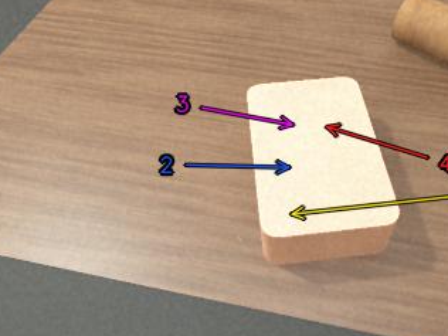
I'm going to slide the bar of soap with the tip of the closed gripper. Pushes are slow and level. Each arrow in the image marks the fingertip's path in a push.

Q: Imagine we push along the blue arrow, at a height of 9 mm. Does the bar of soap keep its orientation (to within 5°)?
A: Yes.
